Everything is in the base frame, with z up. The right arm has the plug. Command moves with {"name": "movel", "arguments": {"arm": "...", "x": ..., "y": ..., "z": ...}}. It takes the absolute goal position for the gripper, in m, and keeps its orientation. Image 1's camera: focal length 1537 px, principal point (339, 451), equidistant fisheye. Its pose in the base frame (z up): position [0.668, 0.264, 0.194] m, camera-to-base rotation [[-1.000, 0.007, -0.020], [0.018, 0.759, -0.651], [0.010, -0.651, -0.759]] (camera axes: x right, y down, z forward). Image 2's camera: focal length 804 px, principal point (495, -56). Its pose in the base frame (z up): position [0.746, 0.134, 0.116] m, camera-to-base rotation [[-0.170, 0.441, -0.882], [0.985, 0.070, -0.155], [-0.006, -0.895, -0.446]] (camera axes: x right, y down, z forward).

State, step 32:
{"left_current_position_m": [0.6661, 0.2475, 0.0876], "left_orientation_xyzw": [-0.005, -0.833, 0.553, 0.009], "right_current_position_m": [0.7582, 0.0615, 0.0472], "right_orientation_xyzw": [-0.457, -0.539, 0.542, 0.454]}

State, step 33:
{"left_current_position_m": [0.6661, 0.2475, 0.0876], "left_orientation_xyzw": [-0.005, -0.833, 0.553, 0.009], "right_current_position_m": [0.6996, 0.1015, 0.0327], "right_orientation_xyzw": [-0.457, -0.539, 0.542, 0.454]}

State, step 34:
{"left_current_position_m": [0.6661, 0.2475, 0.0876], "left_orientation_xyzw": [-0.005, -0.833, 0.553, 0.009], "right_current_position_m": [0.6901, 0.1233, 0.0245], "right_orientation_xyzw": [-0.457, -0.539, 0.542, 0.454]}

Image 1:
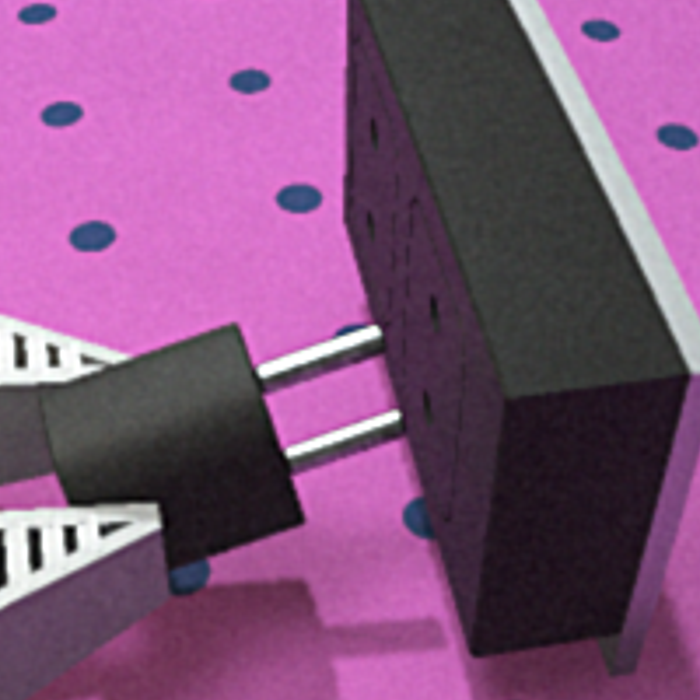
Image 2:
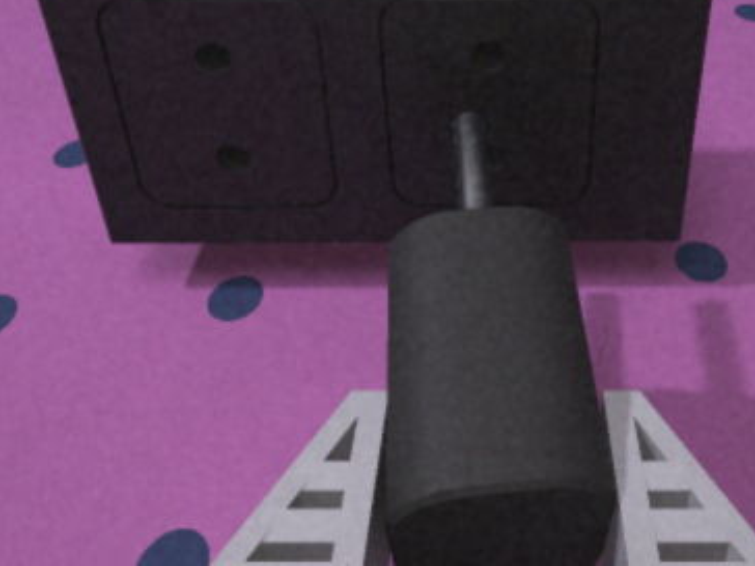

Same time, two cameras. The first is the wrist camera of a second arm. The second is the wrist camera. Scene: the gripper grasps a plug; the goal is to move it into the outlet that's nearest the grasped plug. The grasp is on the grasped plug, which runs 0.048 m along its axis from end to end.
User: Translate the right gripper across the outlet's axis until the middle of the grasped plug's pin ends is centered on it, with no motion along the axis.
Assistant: {"name": "movel", "arguments": {"arm": "right", "x": 0.6896, "y": 0.1264, "z": 0.0309}}
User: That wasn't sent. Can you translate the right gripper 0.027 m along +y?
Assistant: {"name": "movel", "arguments": {"arm": "right", "x": 0.6901, "y": 0.1503, "z": 0.0245}}
